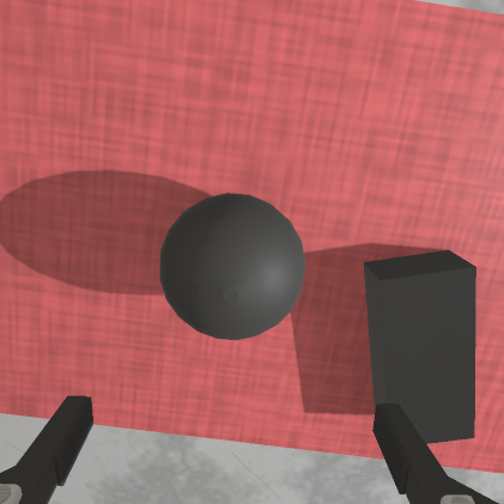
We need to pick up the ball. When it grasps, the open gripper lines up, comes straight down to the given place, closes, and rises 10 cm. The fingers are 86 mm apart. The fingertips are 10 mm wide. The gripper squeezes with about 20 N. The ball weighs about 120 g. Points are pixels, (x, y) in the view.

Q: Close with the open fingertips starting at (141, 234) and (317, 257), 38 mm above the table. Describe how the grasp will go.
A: It's held firmly, and lifts cleanly.
